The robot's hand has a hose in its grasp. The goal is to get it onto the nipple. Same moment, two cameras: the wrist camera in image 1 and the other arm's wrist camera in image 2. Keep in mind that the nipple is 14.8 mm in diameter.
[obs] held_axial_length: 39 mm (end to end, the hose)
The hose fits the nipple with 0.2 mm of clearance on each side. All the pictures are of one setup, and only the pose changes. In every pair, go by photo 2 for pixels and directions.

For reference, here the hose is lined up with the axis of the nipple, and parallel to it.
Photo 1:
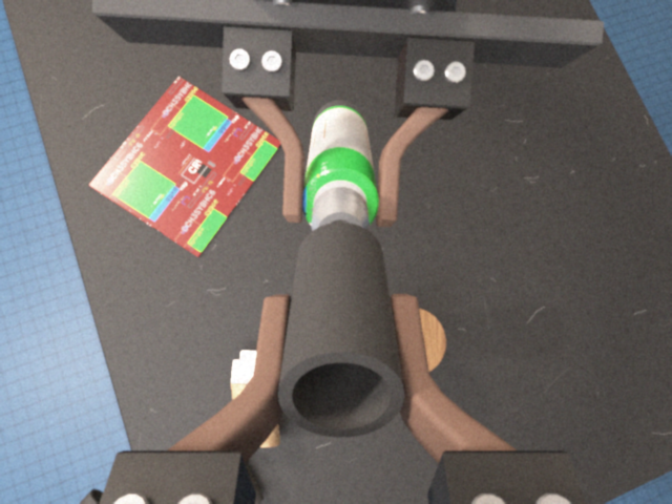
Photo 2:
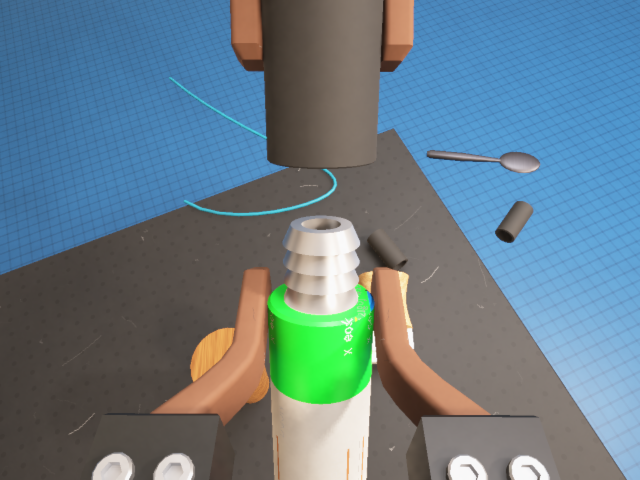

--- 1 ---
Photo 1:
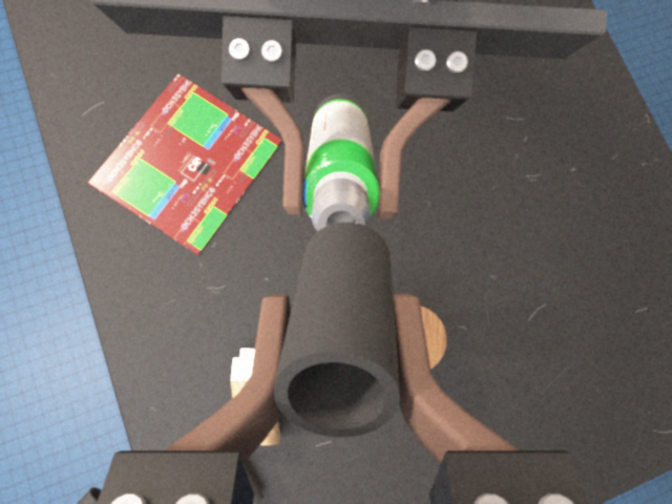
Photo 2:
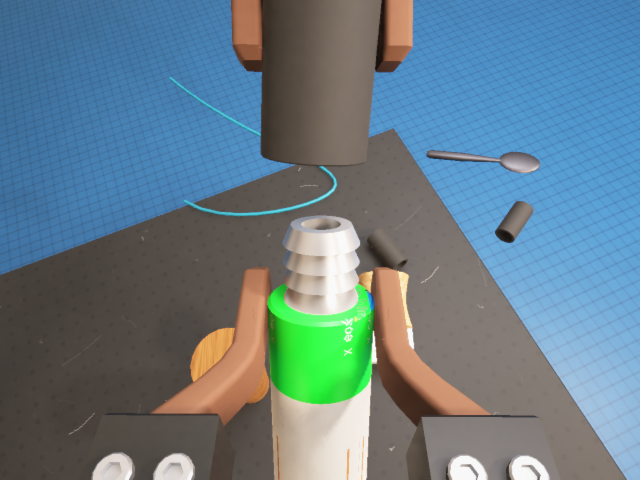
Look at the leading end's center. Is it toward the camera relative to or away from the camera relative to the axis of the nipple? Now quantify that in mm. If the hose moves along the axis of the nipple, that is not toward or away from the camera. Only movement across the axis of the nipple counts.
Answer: away, 2 mm
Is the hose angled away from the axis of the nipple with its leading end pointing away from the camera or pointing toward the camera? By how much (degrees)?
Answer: 0 deg
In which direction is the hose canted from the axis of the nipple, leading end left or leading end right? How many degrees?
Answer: left, 3 deg
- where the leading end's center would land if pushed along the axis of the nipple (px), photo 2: (313, 220)
